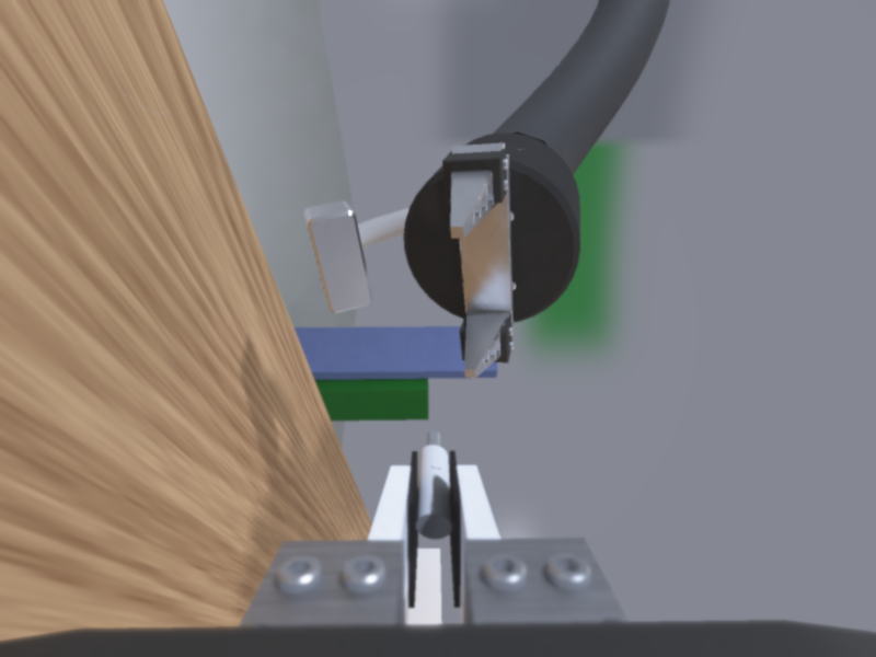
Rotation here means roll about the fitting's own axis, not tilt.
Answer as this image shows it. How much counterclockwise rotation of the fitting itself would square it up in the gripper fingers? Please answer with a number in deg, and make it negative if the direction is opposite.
+13
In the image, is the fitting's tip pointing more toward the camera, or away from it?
away
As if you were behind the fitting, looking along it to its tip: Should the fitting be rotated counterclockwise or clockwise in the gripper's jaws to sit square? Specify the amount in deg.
13° counterclockwise
